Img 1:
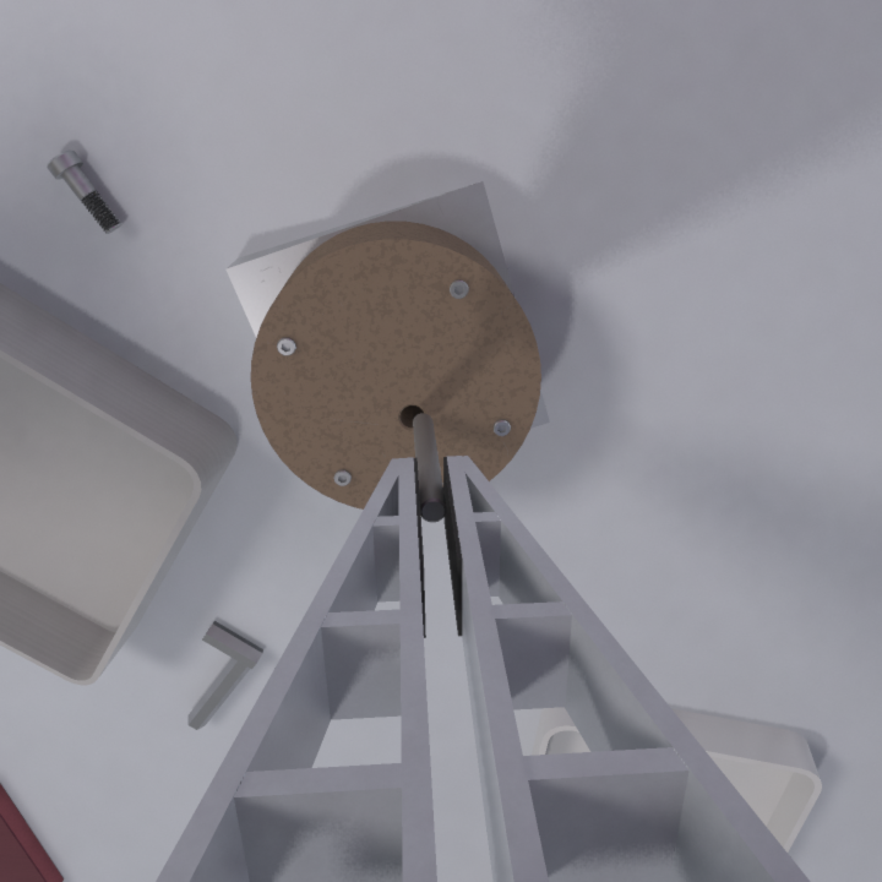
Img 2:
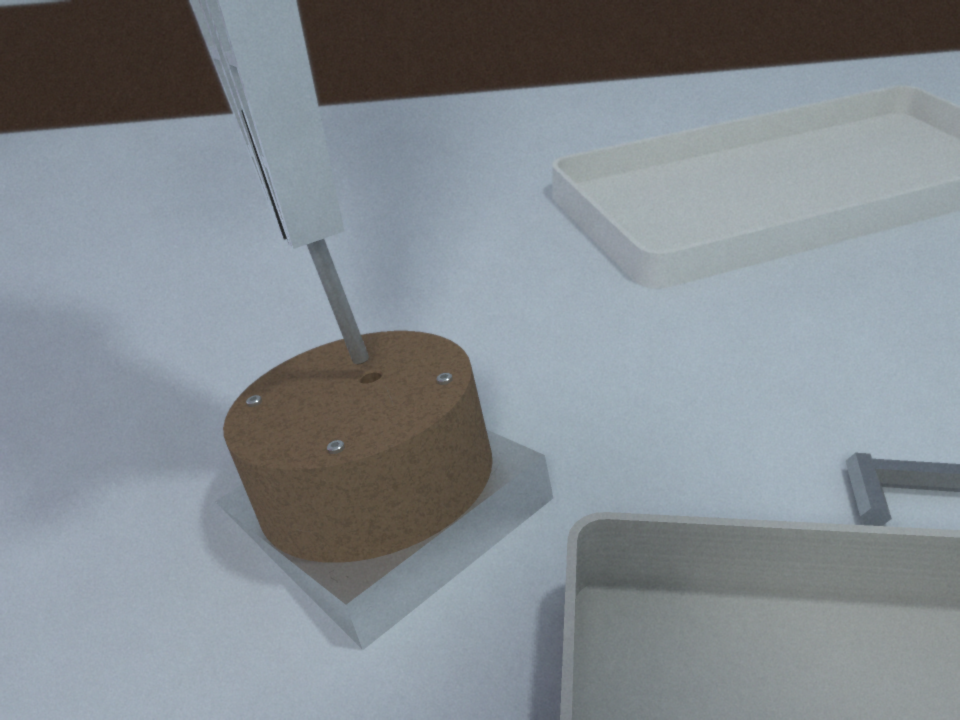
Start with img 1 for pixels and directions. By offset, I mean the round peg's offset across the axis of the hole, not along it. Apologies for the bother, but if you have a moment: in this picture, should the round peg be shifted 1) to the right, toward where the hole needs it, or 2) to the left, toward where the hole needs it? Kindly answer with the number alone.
2

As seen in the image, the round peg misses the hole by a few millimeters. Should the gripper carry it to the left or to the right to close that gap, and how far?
To the left, 2.6 mm

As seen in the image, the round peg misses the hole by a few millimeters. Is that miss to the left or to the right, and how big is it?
To the right, 2.6 mm

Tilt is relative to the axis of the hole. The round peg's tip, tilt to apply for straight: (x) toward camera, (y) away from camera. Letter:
x
